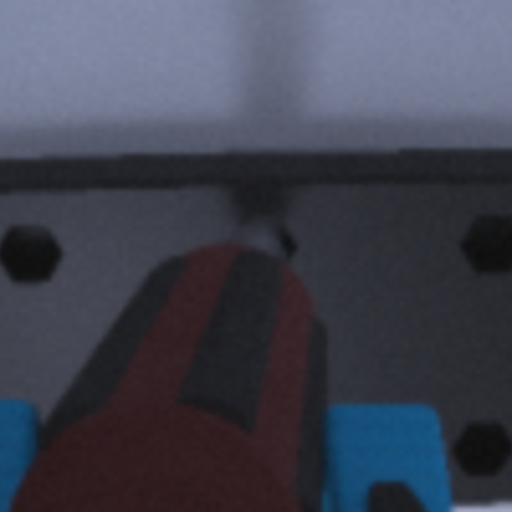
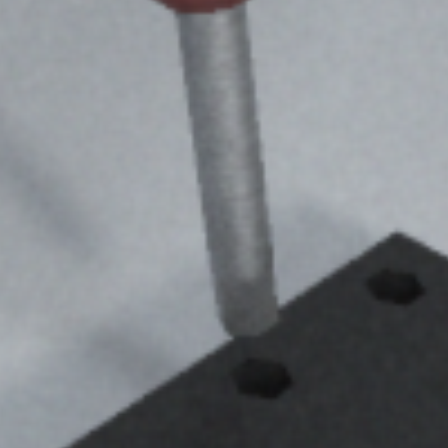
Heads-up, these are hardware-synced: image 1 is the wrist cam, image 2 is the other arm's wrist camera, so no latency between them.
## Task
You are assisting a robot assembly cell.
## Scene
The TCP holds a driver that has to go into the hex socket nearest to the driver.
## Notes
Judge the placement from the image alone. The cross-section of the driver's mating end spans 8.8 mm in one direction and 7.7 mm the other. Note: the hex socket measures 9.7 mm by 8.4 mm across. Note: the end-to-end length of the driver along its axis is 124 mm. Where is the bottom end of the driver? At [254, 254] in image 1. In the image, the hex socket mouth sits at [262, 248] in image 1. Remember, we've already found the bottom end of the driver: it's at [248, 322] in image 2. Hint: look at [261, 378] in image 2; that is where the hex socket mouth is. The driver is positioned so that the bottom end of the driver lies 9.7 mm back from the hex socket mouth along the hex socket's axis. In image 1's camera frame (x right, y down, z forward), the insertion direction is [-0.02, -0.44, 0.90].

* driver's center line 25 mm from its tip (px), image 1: [243, 286]
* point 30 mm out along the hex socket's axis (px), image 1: [272, 328]
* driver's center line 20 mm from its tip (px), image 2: [233, 200]
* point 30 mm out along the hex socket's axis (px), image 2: [283, 205]
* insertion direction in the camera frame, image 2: [-0.03, 0.75, 0.66]
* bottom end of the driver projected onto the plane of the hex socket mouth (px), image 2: [242, 375]
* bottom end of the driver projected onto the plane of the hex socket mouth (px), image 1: [252, 231]
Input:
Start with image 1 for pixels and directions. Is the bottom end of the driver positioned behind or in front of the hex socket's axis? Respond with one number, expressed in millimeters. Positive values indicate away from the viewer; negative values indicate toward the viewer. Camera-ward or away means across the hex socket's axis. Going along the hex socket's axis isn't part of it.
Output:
-2.5
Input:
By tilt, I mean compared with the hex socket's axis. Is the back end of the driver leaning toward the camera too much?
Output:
Yes
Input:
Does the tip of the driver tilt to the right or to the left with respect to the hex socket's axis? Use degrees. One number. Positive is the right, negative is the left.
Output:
+4
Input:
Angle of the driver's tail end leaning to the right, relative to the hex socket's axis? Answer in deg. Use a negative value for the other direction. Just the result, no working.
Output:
-4
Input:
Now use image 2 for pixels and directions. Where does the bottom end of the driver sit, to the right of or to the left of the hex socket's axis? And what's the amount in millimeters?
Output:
2.8 mm left
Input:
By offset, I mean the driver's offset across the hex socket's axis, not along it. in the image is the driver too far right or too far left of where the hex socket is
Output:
too far left
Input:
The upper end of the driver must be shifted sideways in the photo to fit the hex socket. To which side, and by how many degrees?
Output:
Right, 11°
